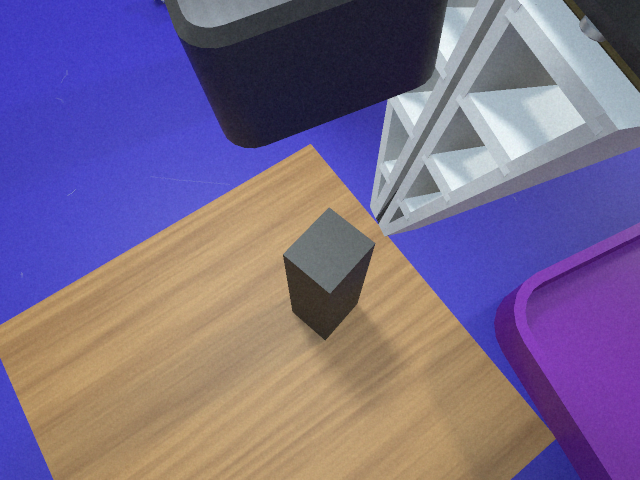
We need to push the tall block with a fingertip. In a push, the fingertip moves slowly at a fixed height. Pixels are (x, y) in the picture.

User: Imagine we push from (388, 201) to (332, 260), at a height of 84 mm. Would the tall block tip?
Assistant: Yes.
